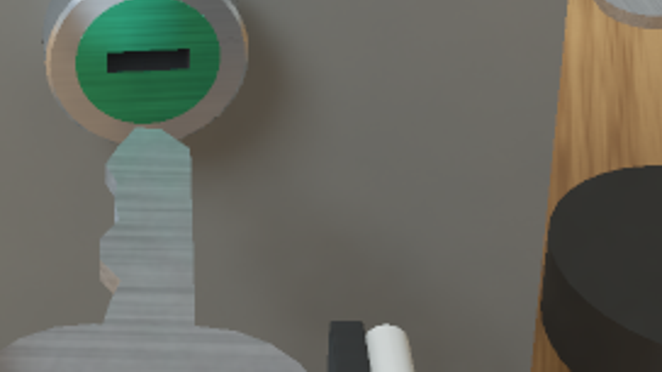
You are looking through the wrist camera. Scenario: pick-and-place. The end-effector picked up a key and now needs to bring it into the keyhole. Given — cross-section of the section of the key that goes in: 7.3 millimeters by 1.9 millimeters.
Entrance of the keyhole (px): [148, 60]
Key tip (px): [147, 137]
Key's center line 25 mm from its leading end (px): [145, 332]
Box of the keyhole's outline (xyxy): [106, 48, 189, 72]
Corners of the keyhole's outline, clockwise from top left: [106, 52], [189, 48], [189, 69], [106, 72]
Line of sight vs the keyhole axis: 32°
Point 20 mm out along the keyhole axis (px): [175, 193]
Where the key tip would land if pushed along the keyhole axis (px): [138, 91]
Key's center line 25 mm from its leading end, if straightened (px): [184, 332]
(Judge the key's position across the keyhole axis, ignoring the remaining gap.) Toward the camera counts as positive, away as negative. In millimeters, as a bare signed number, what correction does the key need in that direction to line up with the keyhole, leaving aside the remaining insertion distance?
3
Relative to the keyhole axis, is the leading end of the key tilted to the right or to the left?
Right
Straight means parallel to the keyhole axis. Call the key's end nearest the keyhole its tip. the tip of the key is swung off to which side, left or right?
right
